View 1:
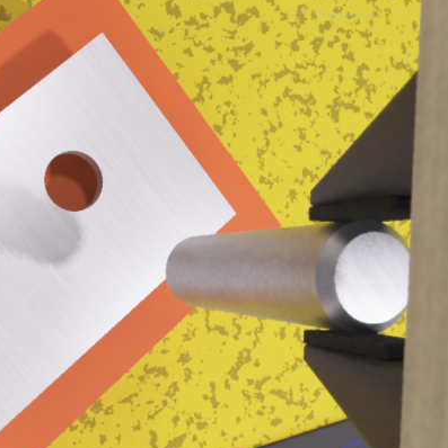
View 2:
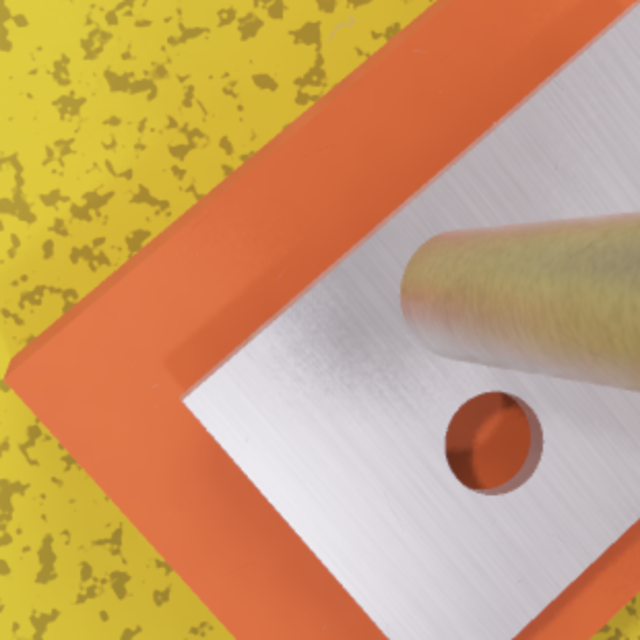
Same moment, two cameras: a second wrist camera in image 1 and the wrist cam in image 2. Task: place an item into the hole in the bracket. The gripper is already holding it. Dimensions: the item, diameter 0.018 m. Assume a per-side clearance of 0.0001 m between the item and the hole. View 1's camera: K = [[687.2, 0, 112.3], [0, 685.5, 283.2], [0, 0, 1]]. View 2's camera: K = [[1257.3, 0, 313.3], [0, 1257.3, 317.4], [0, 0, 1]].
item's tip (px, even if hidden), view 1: (196, 271)
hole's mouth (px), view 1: (73, 181)
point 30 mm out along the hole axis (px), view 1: (103, 168)
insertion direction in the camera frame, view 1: [-0.31, -0.03, 0.95]
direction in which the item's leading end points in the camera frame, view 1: [-0.26, -0.03, 0.96]
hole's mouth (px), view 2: (494, 443)
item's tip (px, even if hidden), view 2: (456, 294)
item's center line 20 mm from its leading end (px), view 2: (517, 296)
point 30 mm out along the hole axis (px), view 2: (564, 469)
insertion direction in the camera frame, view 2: [-0.21, -0.03, 0.98]
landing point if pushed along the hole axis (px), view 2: (378, 291)
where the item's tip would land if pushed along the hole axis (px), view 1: (139, 269)
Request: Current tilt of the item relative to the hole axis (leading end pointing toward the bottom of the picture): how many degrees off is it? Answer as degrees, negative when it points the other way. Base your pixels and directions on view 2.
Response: 1
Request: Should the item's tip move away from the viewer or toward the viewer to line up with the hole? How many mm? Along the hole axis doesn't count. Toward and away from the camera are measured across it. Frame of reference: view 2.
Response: 26.6 mm away
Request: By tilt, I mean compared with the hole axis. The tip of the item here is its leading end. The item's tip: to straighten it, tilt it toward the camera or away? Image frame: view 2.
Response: Away, by 3°.
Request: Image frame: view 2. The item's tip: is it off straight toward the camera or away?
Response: Toward, by 3°.
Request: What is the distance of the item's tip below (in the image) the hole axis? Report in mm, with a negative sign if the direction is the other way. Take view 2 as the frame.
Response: -21.0
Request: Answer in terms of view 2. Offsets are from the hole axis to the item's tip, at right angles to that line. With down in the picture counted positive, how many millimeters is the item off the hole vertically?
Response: -21.0 mm
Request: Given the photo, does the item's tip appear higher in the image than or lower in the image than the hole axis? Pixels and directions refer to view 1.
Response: lower
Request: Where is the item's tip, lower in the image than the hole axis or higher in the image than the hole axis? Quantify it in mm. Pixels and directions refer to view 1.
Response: 29.8 mm lower
